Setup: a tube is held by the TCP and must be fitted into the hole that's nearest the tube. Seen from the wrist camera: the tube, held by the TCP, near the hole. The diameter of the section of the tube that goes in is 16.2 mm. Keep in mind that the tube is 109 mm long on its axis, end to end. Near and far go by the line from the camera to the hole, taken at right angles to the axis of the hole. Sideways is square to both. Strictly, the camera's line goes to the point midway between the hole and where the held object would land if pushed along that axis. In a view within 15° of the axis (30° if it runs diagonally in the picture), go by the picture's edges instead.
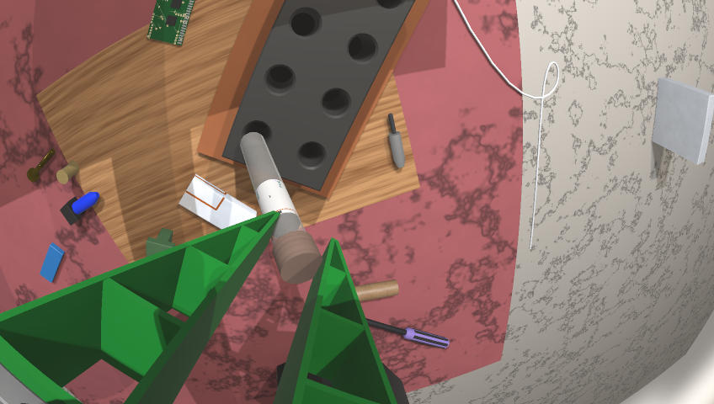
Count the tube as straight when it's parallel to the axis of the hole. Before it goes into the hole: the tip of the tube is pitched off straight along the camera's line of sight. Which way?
Toward the lens
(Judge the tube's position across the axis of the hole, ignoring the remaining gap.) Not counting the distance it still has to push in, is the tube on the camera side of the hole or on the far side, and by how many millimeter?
On the far side, 3.6 mm.
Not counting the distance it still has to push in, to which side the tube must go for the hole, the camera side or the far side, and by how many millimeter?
To the camera side, 3.6 mm.
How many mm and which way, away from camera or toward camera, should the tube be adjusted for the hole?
3.6 mm toward the camera.
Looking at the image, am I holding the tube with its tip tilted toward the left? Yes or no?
Yes
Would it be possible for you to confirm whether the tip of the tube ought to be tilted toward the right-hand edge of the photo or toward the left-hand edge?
It ought to be tilted toward the right-hand edge.
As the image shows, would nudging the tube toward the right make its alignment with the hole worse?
No
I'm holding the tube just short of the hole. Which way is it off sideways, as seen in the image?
Left.
